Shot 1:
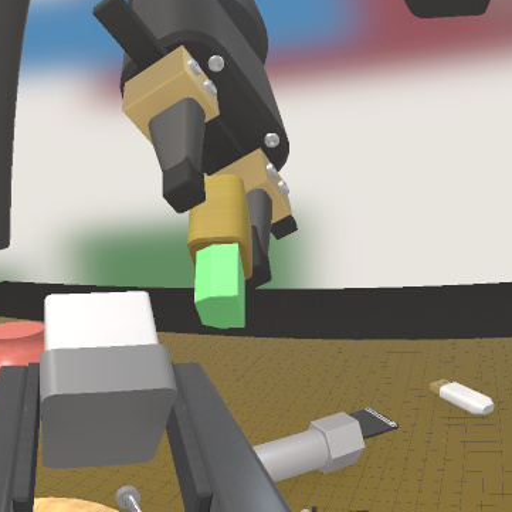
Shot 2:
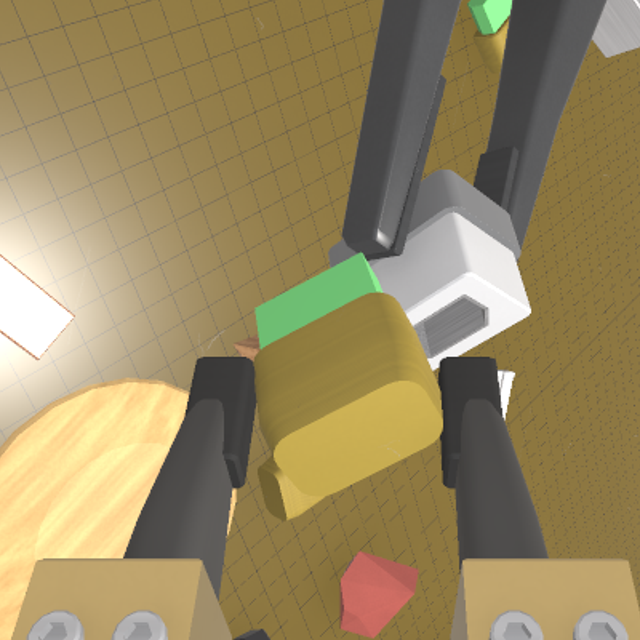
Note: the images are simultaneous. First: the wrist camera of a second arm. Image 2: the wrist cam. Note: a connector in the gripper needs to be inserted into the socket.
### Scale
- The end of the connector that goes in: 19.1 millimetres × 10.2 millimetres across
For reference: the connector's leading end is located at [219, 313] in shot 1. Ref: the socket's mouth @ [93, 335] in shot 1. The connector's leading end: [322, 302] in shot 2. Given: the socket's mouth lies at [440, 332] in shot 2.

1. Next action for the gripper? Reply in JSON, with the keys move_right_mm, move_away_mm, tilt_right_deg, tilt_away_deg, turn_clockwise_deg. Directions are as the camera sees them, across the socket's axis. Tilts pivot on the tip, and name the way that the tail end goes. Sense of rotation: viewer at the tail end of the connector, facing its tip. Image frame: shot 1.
{"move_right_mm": -28.9, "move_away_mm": -9.4, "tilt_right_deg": -16, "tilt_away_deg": 13, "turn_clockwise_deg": -21}
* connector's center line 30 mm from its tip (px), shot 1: [222, 206]
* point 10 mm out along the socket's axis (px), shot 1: [89, 300]
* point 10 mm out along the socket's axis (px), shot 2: [450, 377]
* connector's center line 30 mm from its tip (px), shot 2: [356, 428]
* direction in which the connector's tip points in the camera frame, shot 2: [-0.21, -0.55, 0.81]
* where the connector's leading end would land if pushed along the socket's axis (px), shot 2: [319, 276]
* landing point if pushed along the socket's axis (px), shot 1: [224, 331]
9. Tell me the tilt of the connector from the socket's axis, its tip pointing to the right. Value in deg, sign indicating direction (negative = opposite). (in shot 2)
-6
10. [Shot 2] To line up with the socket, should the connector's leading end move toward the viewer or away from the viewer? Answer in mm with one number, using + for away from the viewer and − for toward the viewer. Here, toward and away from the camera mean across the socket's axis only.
23.5
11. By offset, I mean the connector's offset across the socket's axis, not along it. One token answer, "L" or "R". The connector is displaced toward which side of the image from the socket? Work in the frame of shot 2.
L
